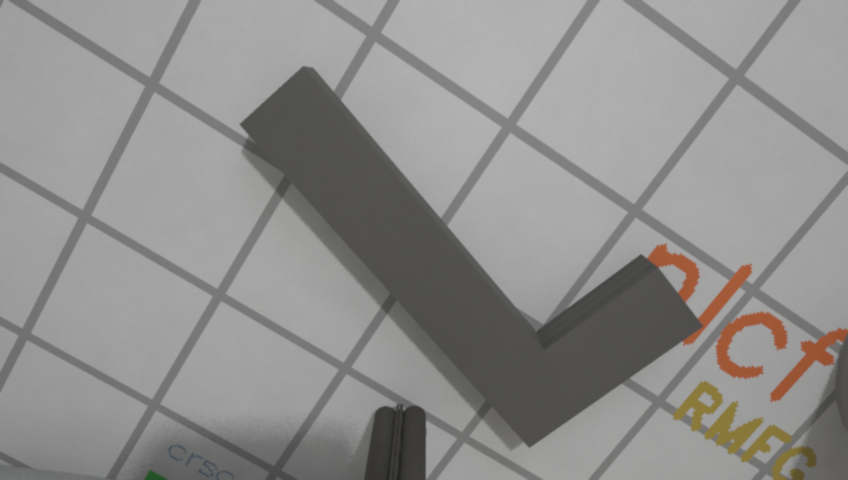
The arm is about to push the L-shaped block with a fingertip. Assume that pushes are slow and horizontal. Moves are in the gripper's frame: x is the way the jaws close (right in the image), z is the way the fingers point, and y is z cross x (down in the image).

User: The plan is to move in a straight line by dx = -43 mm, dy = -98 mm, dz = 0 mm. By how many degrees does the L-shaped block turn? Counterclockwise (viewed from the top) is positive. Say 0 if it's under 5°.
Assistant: 0
